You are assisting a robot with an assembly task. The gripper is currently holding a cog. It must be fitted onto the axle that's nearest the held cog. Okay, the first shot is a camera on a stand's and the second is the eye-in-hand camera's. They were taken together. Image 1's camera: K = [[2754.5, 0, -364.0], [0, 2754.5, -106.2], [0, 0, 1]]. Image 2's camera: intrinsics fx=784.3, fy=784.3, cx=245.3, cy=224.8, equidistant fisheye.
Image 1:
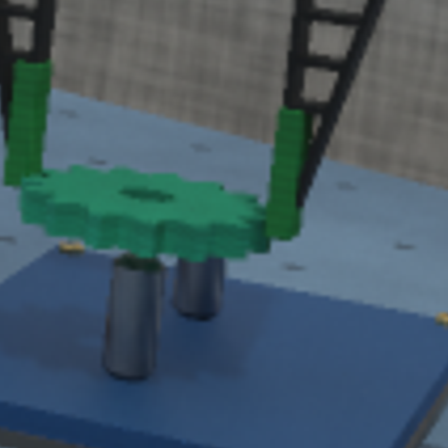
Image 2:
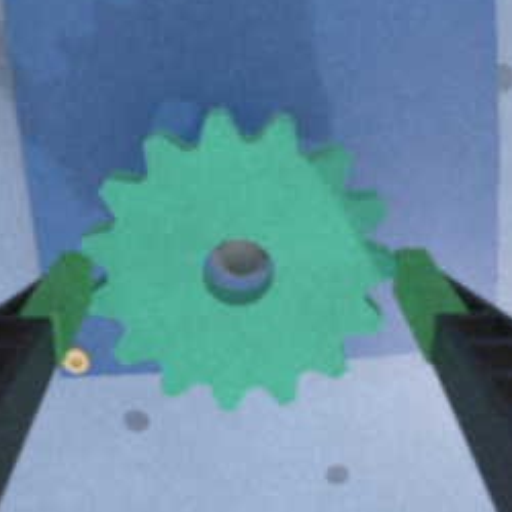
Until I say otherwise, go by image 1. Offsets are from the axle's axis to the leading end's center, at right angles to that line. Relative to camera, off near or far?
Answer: Far
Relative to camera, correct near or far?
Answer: Near
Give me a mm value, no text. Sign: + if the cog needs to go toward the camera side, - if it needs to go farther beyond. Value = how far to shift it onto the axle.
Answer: 1.7
